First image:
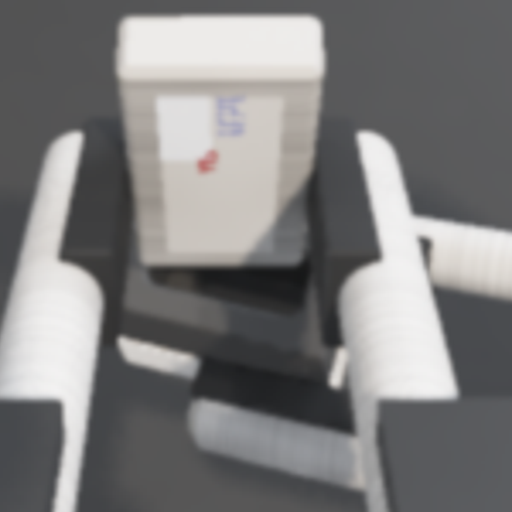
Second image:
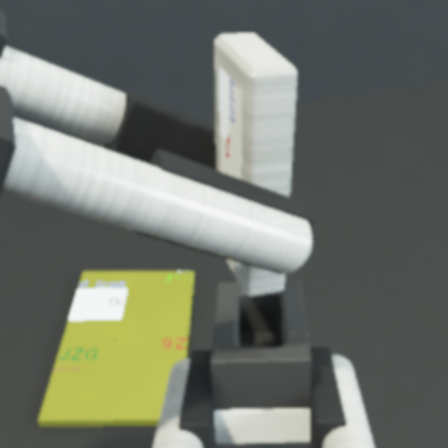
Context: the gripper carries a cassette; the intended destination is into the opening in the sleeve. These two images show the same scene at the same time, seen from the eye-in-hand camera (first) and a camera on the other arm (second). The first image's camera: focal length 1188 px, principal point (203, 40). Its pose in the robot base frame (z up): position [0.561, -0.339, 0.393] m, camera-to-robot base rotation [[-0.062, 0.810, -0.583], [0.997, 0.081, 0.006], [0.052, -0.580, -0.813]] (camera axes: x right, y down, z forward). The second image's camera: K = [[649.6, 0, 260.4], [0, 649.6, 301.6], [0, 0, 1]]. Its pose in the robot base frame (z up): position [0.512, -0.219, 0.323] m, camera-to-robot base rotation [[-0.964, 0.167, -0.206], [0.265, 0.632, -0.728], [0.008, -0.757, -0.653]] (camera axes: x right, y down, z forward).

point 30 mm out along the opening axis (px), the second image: (257, 198)
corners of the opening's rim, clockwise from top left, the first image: (164, 221), (315, 255), (297, 317), (142, 279)
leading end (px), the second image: (248, 267)
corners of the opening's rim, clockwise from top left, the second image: (238, 291), (280, 290), (284, 345), (236, 346)

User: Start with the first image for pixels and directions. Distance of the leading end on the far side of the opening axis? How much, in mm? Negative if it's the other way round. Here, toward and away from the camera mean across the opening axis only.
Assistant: -3

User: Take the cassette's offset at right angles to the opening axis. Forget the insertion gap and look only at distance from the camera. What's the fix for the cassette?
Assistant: Move it away from the camera.

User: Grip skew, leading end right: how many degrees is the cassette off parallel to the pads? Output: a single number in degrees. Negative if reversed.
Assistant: 0.0
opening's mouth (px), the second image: (260, 316)
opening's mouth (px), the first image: (228, 267)
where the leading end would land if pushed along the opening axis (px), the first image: (231, 282)
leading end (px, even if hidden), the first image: (220, 240)
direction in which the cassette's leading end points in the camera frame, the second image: [-0.03, 0.80, 0.60]
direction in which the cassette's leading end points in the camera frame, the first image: [0.01, 0.62, 0.79]

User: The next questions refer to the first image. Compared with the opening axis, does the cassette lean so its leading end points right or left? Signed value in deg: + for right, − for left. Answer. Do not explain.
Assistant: -7.3

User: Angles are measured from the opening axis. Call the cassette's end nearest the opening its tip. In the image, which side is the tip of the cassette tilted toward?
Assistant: Left

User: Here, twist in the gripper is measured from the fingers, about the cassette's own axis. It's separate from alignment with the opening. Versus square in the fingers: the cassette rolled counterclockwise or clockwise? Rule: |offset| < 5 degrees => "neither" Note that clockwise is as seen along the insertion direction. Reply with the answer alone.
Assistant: neither
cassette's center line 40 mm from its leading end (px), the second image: (252, 93)
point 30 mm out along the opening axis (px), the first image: (201, 169)
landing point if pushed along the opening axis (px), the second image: (250, 319)

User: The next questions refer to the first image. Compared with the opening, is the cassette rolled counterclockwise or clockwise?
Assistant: counterclockwise

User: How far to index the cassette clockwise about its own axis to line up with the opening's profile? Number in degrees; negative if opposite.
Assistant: 17.9
